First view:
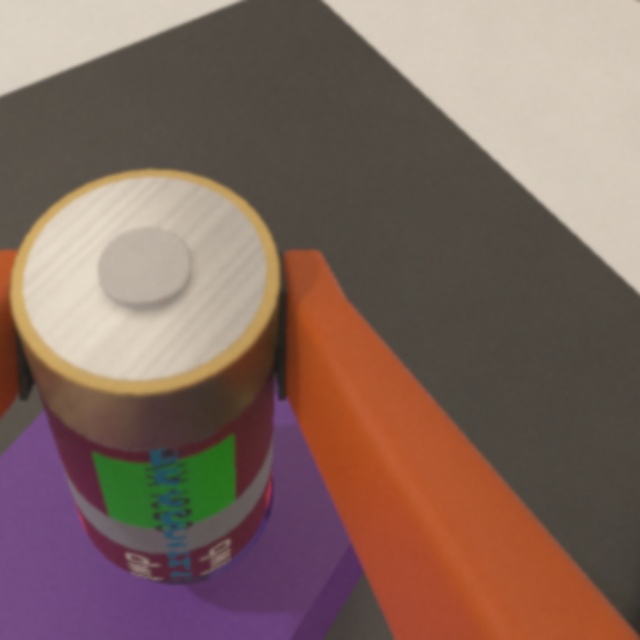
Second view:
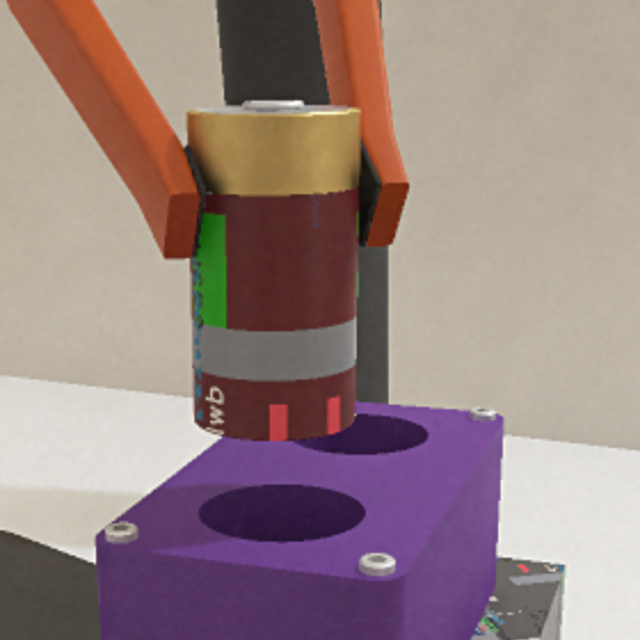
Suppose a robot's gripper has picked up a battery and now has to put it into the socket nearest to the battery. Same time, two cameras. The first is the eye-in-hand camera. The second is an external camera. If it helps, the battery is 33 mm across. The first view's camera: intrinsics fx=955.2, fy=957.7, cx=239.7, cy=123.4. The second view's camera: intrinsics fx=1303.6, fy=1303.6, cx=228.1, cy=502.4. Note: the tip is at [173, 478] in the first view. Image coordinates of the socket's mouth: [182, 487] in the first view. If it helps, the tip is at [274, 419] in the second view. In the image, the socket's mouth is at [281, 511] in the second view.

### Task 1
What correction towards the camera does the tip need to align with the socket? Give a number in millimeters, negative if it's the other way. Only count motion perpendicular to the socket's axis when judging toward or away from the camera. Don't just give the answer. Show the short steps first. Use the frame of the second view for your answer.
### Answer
The second view: tip at [274, 419], socket at [281, 511]
The first view: tip at [173, 478], socket at [182, 487]
Let g be the gap along the axis, d the offset away from the second view's camera, and s the offset to the right in the second view
s ≈ -1.4 mm
In the second view it looks 18.9 mm out along the axis: 0.94 g + 0.35 d = 18.9
In the first view it looks 1.6 mm out along the axis: 0.39 g - 0.83 d + 0.39 s = 1.6
Solving: g = 17.9 mm, d = 5.8 mm
Answer: 5.8
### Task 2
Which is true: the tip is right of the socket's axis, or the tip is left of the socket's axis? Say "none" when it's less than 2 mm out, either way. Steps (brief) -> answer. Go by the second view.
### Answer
Tip at [274, 419], socket at [281, 511]
Gap along the axis ≈ 18.0 mm
Pushed straight in, it lands at [274, 501]
Its miss has a component of 6.9 px left
Scale that way ≈ 4.82 px/mm
Offset = 6.9 / 4.82 = 1.4 mm
Answer: none
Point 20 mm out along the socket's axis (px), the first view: [177, 439]
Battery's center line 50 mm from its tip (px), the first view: [152, 318]
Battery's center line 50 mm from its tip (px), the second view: [273, 168]
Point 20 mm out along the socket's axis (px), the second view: [281, 417]
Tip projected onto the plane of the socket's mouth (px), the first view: [178, 520]
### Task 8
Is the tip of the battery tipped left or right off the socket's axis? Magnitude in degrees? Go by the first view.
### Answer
0 degrees
